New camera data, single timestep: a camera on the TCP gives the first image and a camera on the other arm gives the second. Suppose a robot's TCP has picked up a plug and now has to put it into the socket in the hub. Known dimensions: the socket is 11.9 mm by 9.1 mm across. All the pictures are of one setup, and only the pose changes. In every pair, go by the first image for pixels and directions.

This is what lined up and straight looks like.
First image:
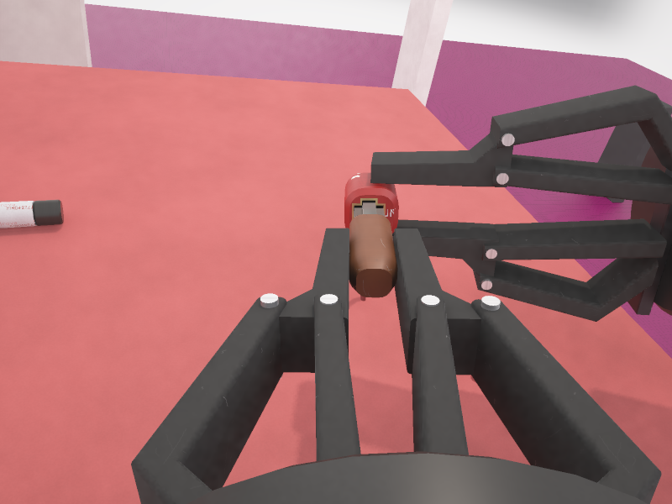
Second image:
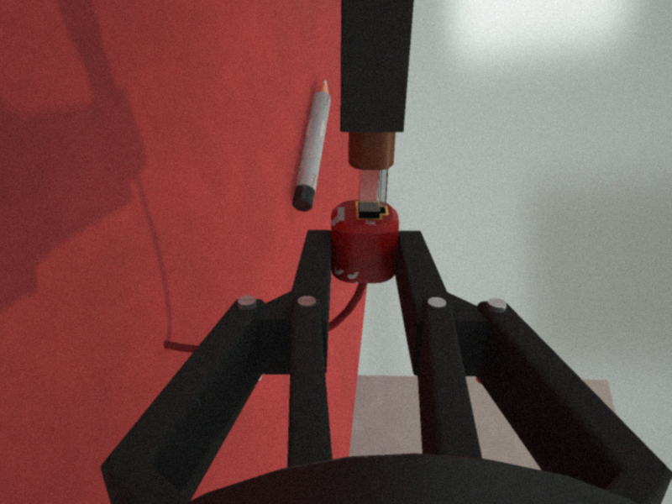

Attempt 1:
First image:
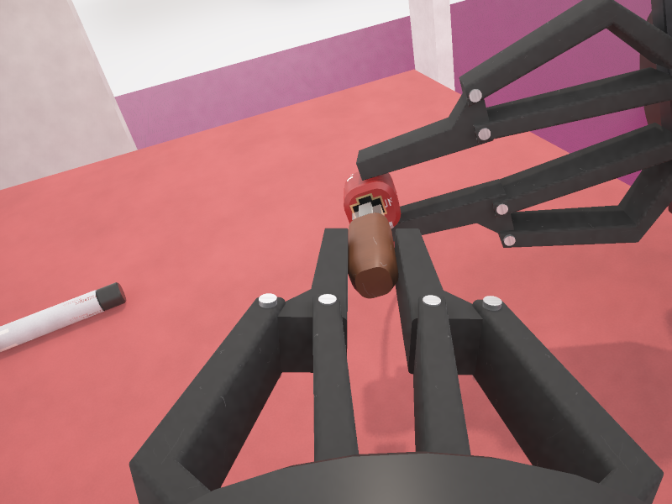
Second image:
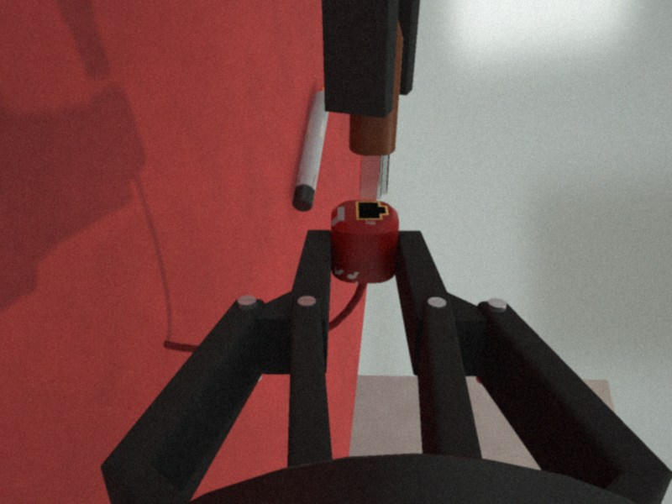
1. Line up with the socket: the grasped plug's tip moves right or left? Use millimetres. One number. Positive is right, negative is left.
0.0

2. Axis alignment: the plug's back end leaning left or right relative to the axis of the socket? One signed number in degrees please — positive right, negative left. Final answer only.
0

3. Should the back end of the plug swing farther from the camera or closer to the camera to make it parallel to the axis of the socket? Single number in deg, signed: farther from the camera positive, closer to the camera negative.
0

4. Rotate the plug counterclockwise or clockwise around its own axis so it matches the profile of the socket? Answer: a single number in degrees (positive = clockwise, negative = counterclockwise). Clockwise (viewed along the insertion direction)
0

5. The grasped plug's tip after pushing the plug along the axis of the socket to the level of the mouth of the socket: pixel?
x=368, y=209

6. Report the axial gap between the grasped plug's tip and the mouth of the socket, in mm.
6.9 mm

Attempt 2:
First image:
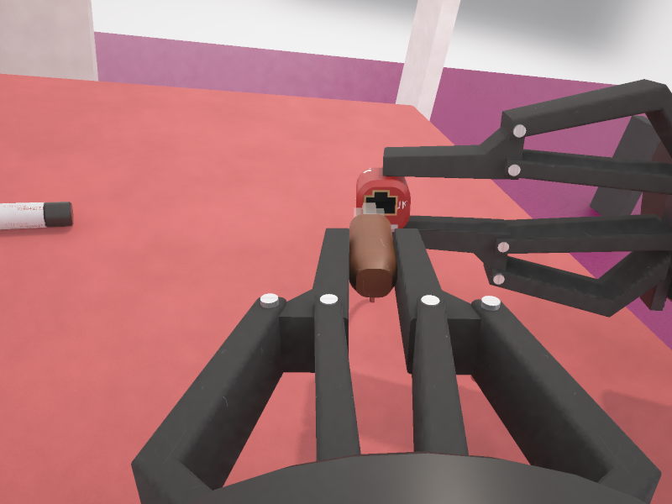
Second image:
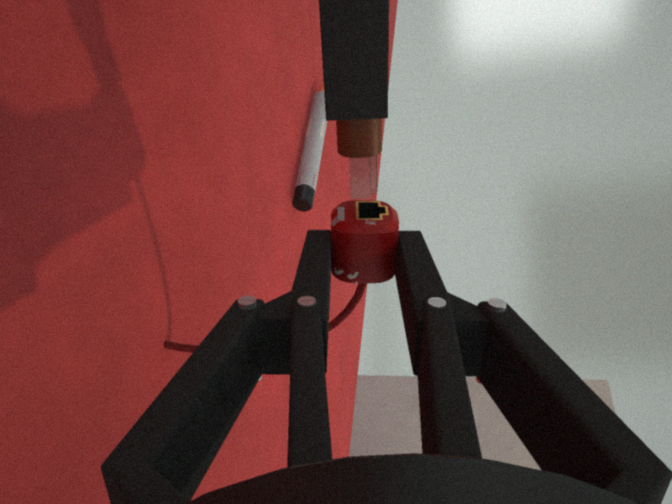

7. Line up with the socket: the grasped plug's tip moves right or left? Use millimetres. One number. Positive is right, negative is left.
5.2

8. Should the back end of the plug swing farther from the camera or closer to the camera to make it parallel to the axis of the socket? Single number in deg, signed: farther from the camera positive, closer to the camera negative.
-3

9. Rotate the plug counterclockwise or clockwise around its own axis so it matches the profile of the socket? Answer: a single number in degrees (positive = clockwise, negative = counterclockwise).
0

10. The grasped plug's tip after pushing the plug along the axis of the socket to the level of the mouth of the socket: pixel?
x=368, y=211

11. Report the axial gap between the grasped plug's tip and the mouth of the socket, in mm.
4.5 mm
